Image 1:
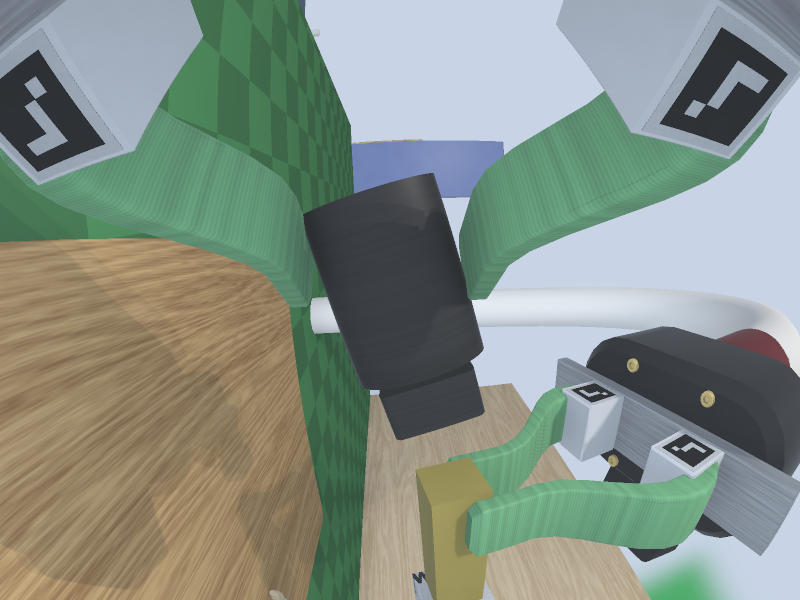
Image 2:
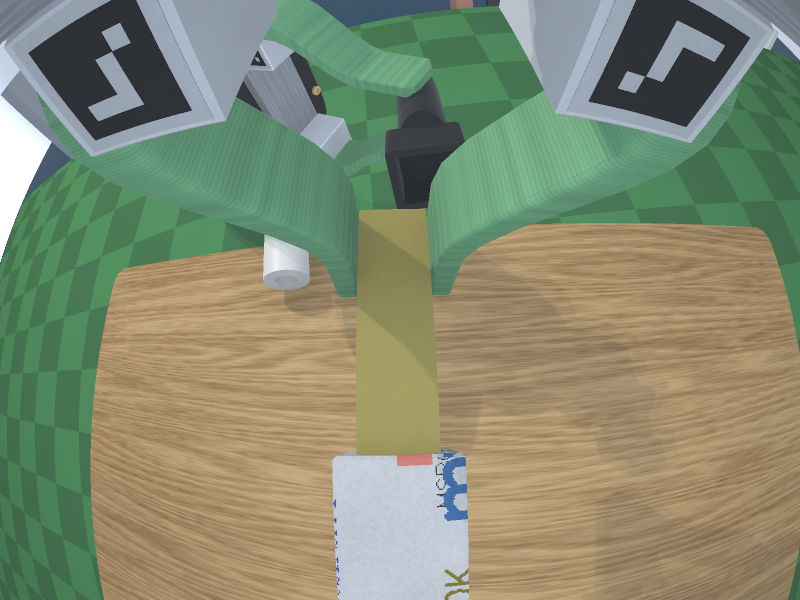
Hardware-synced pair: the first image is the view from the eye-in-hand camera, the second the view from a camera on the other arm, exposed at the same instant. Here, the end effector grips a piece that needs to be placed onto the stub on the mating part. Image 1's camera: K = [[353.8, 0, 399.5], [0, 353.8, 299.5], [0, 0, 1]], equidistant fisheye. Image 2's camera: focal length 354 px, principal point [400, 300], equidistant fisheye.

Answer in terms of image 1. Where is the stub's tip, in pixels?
[452, 479]
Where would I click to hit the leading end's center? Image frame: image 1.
[435, 406]
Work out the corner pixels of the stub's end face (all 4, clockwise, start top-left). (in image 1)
[415, 469], [469, 456], [492, 490], [431, 506]
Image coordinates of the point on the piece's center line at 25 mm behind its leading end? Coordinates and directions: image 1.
[404, 311]
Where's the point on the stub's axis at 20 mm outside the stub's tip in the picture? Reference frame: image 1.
[450, 409]
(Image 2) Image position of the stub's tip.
[392, 227]
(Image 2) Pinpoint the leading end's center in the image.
[429, 178]
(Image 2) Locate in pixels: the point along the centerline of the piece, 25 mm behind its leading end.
[423, 134]
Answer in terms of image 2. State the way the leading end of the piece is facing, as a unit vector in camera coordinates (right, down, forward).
[0.01, 0.82, -0.57]
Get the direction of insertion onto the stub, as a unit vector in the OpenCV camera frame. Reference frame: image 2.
[0.03, 0.93, -0.37]
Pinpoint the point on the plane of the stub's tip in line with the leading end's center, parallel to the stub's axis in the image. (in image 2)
[434, 228]
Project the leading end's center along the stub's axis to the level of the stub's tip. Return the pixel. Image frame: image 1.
[438, 458]
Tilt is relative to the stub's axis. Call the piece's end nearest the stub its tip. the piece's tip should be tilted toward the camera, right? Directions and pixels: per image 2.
no
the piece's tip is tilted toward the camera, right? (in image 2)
yes
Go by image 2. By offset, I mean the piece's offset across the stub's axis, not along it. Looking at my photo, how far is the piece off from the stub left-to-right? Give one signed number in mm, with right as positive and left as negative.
+9.9 mm
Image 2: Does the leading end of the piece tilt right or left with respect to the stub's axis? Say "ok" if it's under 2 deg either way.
ok
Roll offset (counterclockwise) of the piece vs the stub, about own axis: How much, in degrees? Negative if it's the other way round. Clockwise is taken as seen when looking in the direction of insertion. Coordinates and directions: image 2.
-9
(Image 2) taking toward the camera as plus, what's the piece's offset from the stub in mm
-1.2 mm
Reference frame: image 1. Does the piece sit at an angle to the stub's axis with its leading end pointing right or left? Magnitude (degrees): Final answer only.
12 deg right
